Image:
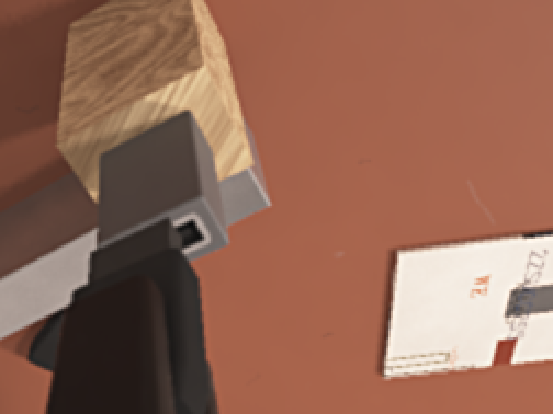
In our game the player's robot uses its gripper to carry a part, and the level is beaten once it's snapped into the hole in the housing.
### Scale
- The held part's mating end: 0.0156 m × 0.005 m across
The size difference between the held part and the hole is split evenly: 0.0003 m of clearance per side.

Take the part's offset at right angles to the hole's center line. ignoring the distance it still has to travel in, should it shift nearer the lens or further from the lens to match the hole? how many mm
further from the lens, 11.8 mm
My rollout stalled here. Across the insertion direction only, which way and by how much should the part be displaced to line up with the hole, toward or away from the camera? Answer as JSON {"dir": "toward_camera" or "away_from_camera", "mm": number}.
{"dir": "away_from_camera", "mm": 11.8}
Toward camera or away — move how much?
11.8 mm away from the camera.
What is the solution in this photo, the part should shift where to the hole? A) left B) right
B
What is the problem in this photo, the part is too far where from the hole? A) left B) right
A
